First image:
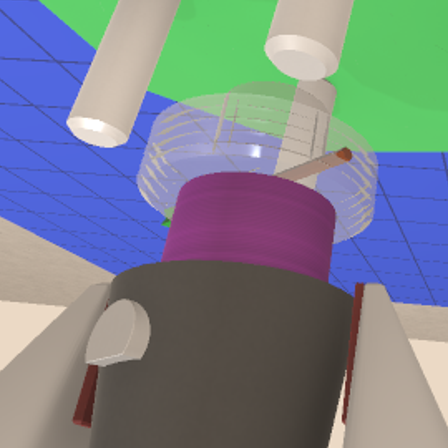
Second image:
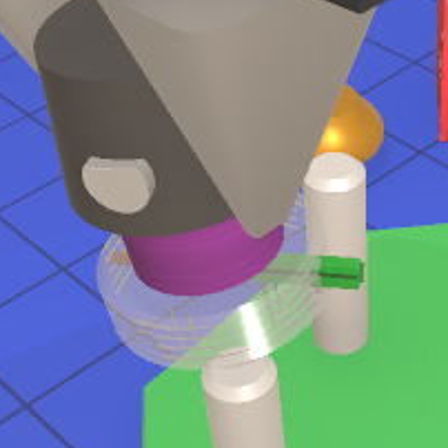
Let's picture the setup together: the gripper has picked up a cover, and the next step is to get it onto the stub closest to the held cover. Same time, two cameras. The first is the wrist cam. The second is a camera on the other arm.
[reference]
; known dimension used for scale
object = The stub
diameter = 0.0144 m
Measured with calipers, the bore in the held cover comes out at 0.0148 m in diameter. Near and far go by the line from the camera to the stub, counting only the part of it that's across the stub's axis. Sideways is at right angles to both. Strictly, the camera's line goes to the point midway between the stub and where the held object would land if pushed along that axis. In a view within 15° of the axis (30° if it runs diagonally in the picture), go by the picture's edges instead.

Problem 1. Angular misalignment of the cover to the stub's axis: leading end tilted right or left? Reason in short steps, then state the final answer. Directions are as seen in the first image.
Leading end at [278, 111]
50 mm back along its center line: [226, 382]
If it were straight, that would be at [203, 385]
The difference has a component of 21.9 px right
At about 6.87 px/mm, that's 21.9 / 6.87 = 3.2 mm
Its back end leans asin(3.2 / 50) = 4° that way, so its leading end points left
So: Left
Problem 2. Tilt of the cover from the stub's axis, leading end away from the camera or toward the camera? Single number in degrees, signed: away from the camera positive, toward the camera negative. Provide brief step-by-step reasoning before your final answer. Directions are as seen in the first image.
If it were straight, the cover would be seen about 63° from end-on
It's seen about 57° from end-on
Its back end leans 63 - 57 = 6° toward the camera, so its leading end points away from the camera
So: 6
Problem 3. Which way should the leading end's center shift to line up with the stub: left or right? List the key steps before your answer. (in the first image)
Leading end at [278, 111], stub at [299, 65]
Gap along the axis ≈ 11.1 mm
Pushed straight on, it lands at [291, 63]
Its miss has a component of 8.6 px left
Scale that way ≈ 5.34 px/mm
Offset = 8.6 / 5.34 = 1.6 mm
So: Right
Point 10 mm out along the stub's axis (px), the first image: [288, 109]
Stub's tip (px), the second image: [237, 366]
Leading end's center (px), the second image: [234, 331]
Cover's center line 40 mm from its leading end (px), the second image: [178, 148]
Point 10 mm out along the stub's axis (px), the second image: [232, 329]
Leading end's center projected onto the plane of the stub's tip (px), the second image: [240, 372]
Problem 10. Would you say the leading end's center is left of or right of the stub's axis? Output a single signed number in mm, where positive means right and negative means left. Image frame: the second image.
0.3
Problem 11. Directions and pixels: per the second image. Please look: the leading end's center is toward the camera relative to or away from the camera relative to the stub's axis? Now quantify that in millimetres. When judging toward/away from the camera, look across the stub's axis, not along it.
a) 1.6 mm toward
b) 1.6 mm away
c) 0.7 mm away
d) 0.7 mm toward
a
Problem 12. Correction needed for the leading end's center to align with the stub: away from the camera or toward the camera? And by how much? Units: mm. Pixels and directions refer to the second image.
Away, 1.6 mm
